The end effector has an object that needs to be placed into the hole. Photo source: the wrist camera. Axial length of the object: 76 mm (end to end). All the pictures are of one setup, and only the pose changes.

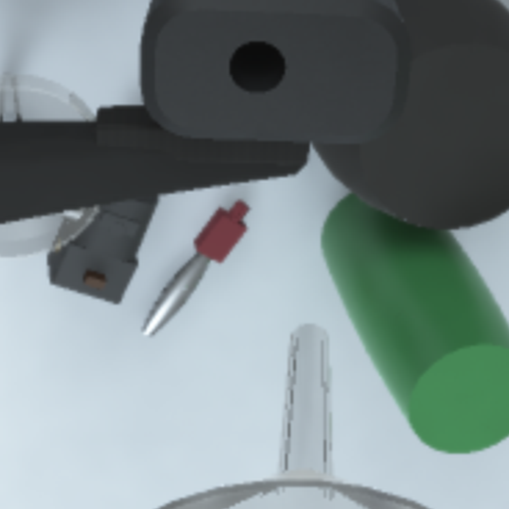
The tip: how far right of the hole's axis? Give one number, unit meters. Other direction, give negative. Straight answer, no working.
0.005
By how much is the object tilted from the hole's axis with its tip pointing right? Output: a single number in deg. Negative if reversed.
3
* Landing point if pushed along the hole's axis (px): [302, 255]

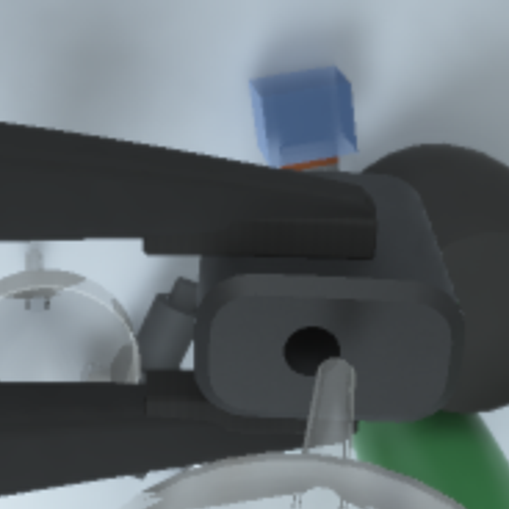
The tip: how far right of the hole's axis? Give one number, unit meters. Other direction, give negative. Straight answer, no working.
0.003
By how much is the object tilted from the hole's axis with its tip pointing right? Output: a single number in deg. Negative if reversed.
6
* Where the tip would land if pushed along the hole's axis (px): [334, 359]

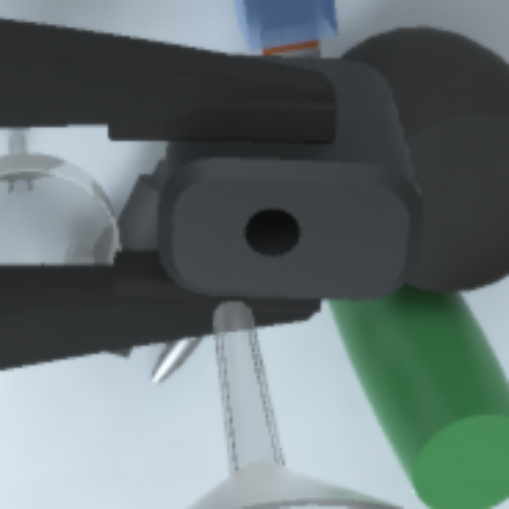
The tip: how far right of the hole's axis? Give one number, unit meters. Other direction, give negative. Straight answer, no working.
-0.006
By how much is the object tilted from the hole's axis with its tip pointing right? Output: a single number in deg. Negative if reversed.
-6
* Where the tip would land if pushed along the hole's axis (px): [233, 251]

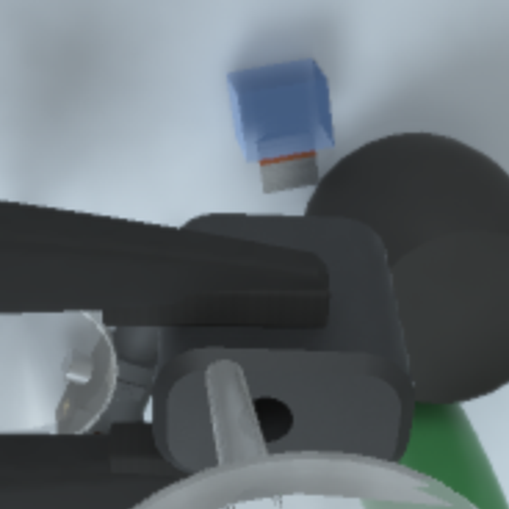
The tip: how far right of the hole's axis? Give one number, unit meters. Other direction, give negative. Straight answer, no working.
-0.006
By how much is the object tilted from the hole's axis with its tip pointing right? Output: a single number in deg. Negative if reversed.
-7
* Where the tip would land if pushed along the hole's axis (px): [225, 358]

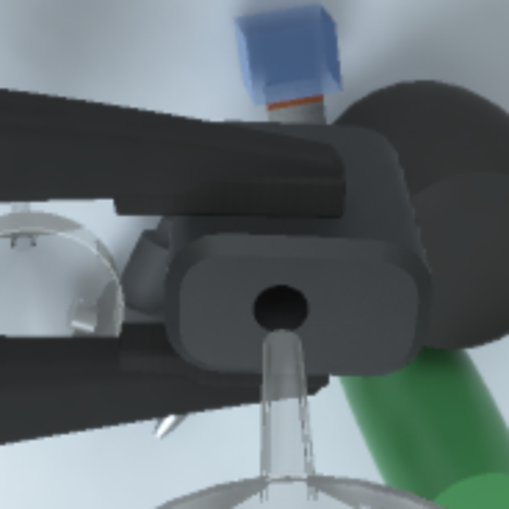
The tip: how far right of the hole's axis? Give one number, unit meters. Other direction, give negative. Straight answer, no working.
0.000
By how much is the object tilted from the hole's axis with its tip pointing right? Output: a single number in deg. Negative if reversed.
0
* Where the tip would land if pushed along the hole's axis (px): [280, 309]

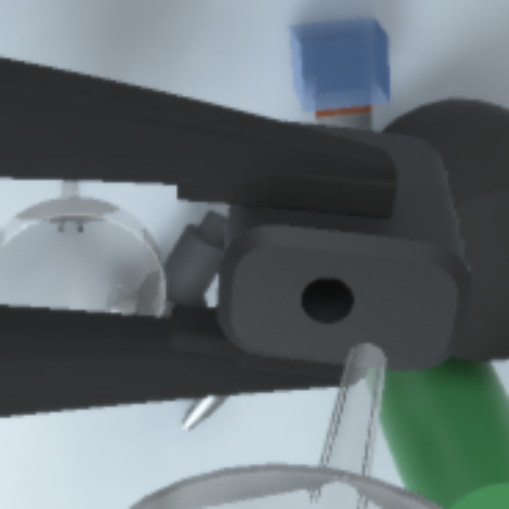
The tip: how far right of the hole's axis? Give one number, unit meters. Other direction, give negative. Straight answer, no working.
0.006
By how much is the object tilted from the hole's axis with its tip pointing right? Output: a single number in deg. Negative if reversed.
7
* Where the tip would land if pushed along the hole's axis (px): [362, 291]

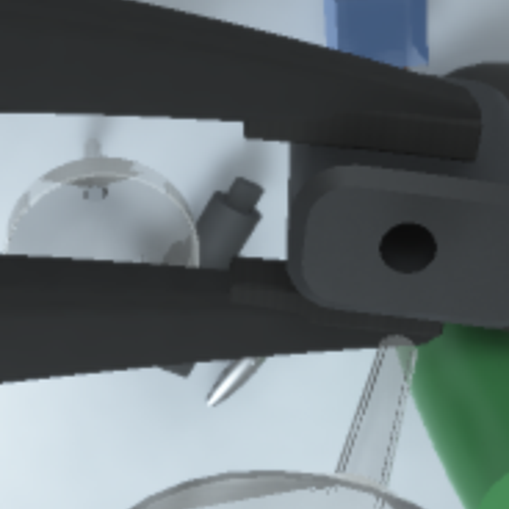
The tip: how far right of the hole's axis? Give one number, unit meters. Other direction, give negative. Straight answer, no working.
-0.004
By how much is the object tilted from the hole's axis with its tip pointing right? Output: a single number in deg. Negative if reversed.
11
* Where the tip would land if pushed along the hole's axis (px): [392, 311]
